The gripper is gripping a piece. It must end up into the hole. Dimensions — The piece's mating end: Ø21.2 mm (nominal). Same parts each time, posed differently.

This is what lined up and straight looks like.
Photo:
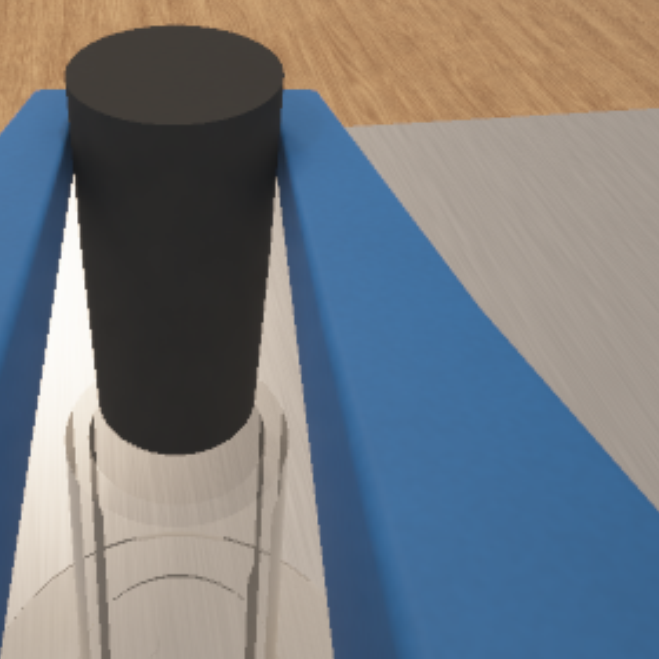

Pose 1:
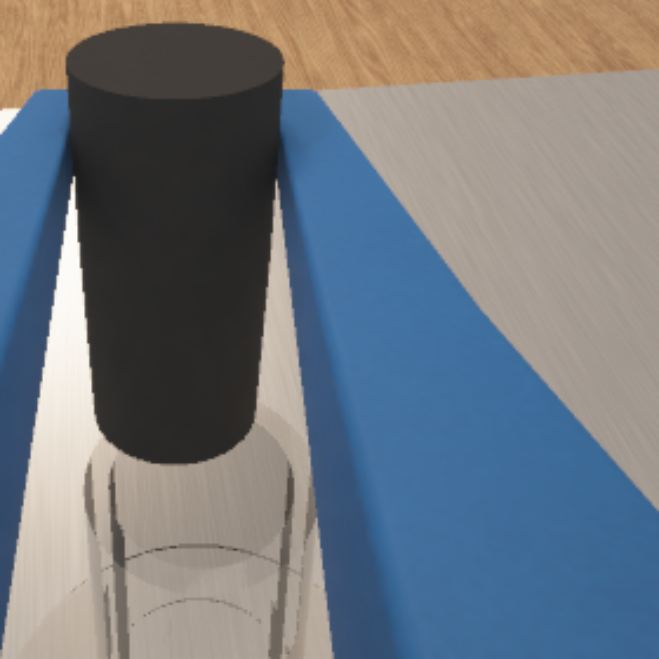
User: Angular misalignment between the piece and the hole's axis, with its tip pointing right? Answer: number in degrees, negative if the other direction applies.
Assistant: -0.2

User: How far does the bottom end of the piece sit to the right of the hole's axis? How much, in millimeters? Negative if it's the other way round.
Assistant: -3.1

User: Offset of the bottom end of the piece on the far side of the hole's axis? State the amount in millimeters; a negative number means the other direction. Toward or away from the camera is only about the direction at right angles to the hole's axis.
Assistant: 4.3
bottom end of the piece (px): (175, 405)
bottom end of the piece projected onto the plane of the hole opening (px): (175, 449)

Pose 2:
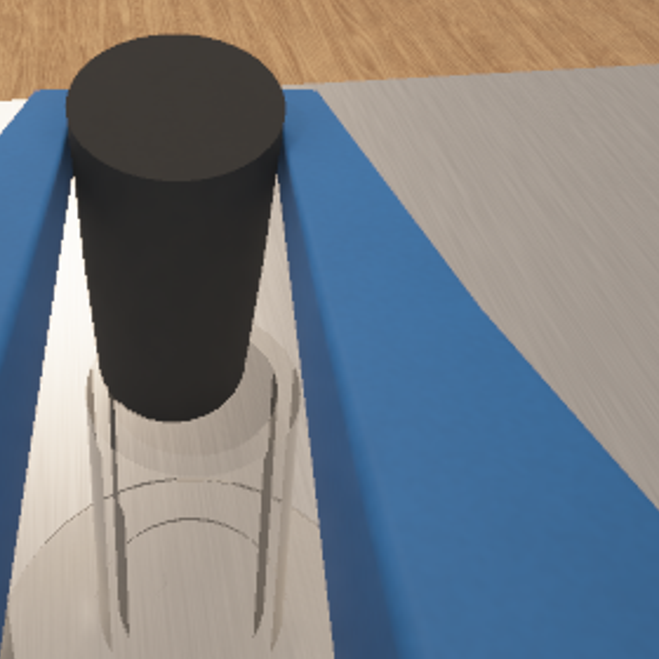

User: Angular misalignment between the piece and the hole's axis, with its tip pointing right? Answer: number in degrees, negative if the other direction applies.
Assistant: -0.8

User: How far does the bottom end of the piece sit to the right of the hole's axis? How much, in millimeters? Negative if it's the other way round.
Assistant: -2.7

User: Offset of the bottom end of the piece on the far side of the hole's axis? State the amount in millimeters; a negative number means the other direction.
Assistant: 2.0
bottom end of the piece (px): (172, 354)
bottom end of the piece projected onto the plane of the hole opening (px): (172, 373)

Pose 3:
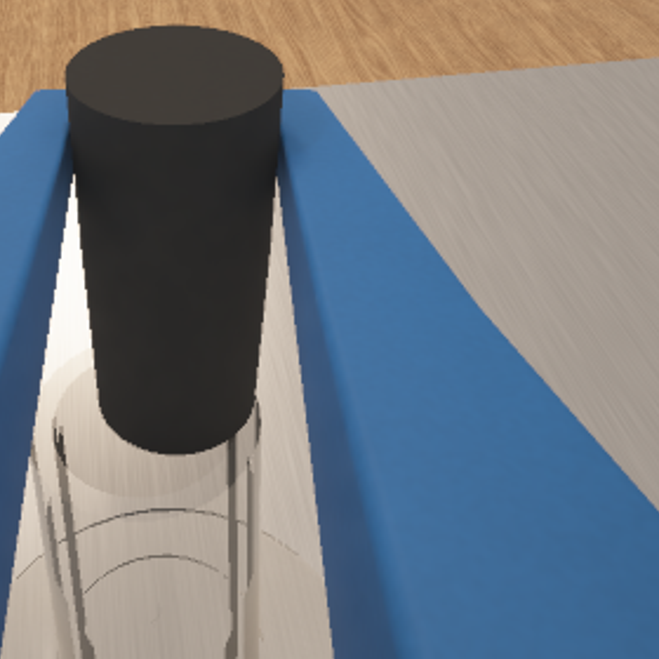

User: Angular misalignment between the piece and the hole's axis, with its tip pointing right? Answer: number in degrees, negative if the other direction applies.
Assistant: -1.8

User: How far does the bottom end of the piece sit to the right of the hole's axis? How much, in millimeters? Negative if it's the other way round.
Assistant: 4.0

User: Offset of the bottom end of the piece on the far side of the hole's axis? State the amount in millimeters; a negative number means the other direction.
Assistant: 2.9
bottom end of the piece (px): (176, 392)
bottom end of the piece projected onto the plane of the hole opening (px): (176, 396)

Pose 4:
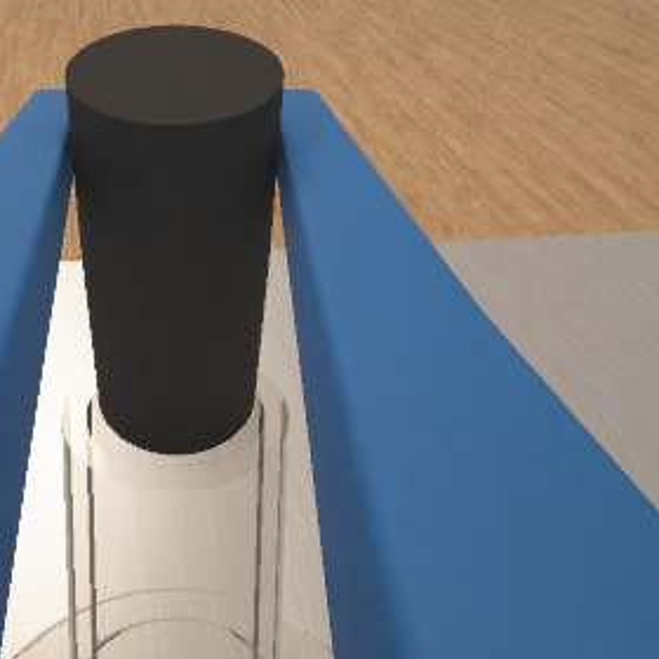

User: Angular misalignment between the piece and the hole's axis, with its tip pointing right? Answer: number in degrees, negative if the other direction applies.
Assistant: 0.4

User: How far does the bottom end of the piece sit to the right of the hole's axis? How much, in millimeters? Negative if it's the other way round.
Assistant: 0.2

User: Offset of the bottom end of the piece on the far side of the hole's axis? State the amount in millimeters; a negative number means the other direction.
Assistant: 0.0
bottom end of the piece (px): (176, 392)
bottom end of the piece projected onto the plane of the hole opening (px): (176, 411)

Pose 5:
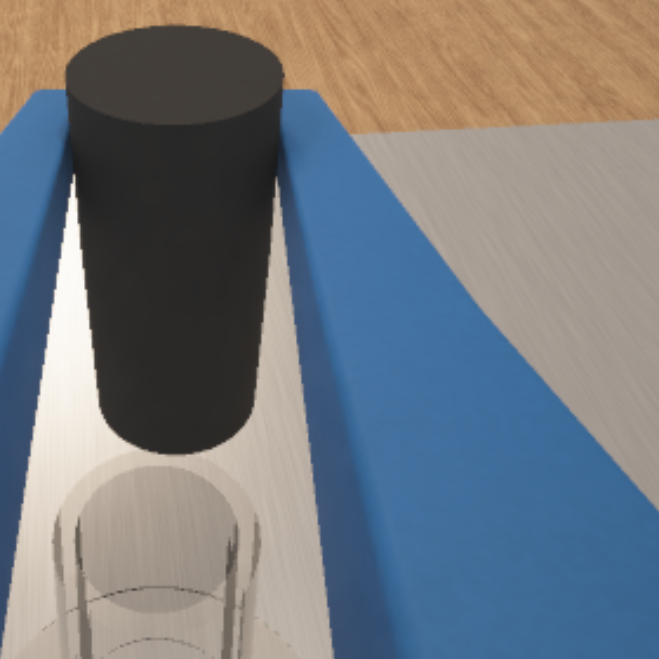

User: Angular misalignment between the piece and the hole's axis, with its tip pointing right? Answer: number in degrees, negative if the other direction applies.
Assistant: 1.0

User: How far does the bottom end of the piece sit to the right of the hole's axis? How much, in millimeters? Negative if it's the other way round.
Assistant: 2.3

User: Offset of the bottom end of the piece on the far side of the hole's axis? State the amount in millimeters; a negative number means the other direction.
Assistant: 0.2
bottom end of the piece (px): (176, 392)
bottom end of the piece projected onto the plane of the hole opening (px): (174, 533)

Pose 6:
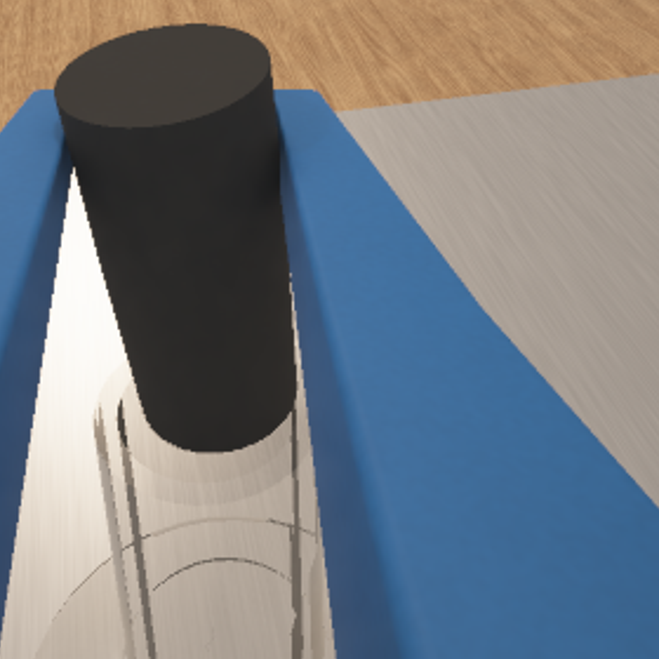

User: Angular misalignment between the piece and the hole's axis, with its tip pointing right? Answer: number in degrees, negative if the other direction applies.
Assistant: 4.5

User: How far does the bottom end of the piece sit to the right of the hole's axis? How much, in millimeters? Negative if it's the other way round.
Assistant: 1.7

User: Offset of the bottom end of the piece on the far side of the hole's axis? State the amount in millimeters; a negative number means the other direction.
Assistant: 0.5
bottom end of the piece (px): (219, 390)
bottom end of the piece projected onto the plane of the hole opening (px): (220, 404)

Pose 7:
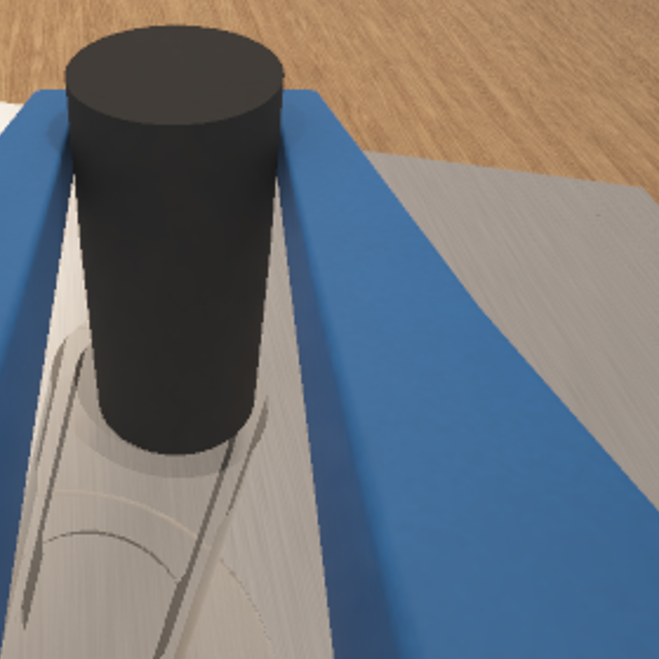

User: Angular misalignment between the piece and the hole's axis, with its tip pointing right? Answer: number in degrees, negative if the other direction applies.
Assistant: 12.4

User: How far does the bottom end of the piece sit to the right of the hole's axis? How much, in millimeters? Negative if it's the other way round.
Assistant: 2.1

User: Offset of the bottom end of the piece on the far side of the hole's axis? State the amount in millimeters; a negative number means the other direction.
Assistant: -2.9
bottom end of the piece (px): (176, 392)
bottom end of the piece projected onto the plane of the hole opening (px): (172, 407)
